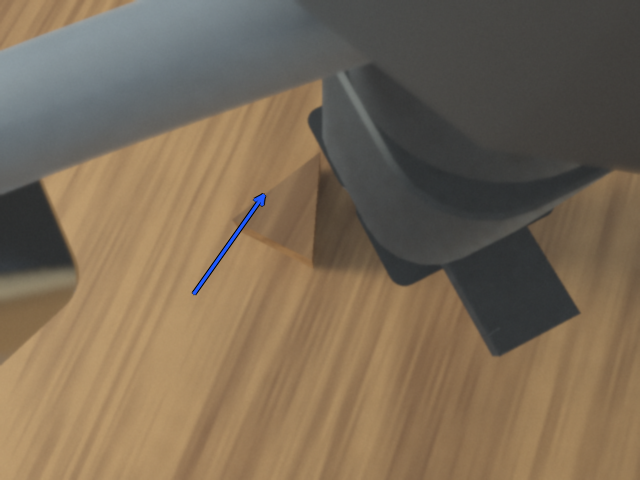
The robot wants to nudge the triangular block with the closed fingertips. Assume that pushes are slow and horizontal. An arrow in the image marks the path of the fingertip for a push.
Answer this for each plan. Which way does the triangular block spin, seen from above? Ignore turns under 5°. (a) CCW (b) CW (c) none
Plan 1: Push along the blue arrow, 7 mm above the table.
b
